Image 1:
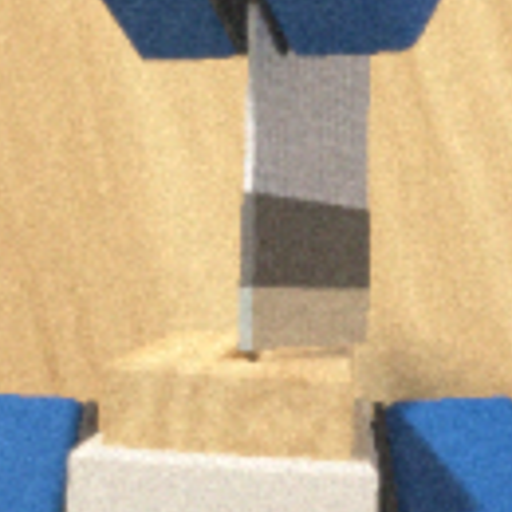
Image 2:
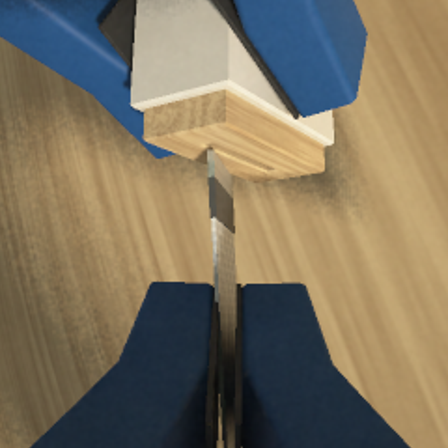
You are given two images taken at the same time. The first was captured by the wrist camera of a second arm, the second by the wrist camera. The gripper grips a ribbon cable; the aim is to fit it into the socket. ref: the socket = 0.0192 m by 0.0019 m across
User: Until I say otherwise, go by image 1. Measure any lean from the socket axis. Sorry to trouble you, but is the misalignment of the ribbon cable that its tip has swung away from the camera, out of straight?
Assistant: No
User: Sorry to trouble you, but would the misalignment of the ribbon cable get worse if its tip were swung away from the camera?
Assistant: No
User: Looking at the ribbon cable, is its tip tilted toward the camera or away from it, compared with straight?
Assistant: toward
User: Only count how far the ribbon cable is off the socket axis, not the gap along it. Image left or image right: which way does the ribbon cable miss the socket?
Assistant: Image right
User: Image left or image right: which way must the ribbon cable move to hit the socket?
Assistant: Image left
